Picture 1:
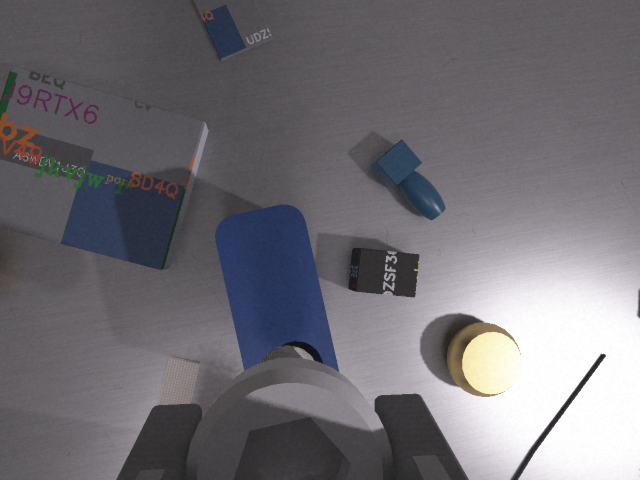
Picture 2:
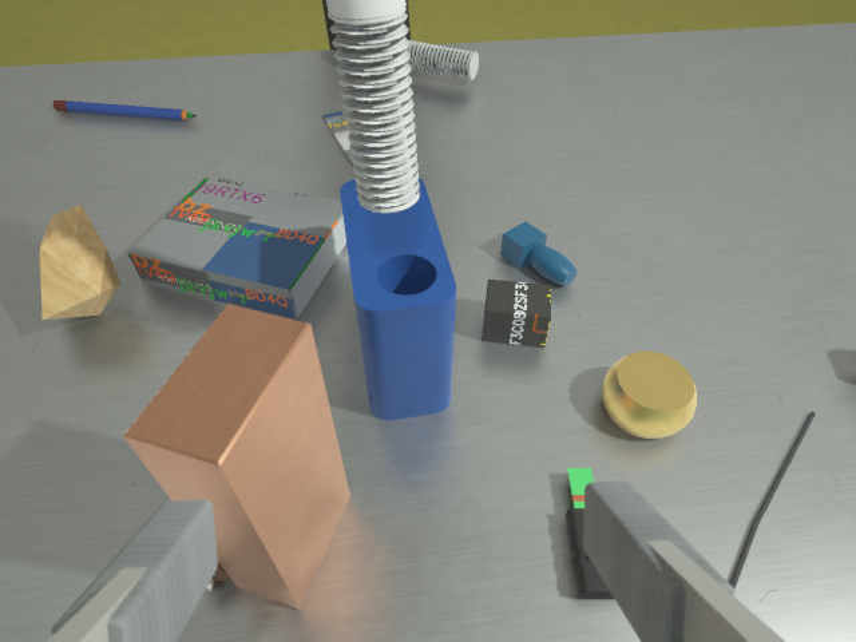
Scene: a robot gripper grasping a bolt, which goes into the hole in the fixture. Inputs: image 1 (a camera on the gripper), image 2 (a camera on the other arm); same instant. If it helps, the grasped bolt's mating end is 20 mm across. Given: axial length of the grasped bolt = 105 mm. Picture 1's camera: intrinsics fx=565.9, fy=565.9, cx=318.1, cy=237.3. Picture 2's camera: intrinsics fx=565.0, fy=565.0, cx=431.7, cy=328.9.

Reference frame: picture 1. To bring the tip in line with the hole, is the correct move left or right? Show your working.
Tip at (287, 375), hole at (296, 368)
Gap along the axis ≈ 28.9 mm
Pushed straight in, it lands at (283, 359)
Its miss has a component of 12.8 px left
Scale that way ≈ 2.63 px/mm
Offset = 12.8 / 2.63 = 4.9 mm
=> Right
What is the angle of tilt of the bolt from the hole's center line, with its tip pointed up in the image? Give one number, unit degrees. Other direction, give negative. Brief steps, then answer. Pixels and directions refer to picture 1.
Tip at (287, 375)
50 mm back along its center line: (288, 404)
If it were straight, that would be at (300, 418)
The difference has a component of 14.2 px up in the image
At about 4.19 px/mm, that's 14.2 / 4.19 = 3.4 mm
Its back end leans asin(3.4 / 50) = 4° that way, so its tip points down in the image
=> -4
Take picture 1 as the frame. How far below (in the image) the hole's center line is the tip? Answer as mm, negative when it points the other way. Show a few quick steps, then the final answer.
Tip at (287, 375), hole at (296, 368)
Gap along the axis ≈ 28.9 mm
Pushed straight in, it lands at (283, 359)
Its miss has a component of 10.0 px up in the image
Scale that way ≈ 2.65 px/mm
Offset = 10.0 / 2.65 = 3.8 mm
=> -3.8
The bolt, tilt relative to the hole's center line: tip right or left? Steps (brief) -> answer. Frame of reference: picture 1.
Tip at (287, 375)
50 mm back along its center line: (288, 404)
If it were straight, that would be at (300, 418)
The difference has a component of 11.6 px left
At about 4.15 px/mm, that's 11.6 / 4.15 = 2.8 mm
Its back end leans asin(2.8 / 50) = 3° that way, so its tip points right
=> Right
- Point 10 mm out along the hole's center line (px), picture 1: (298, 374)
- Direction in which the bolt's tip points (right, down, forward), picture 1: [-0.06, 0.10, 0.99]
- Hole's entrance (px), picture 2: (406, 274)
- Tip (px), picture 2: (389, 197)
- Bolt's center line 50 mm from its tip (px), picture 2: (368, 23)
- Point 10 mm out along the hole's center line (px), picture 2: (405, 252)
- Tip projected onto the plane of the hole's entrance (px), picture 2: (393, 266)
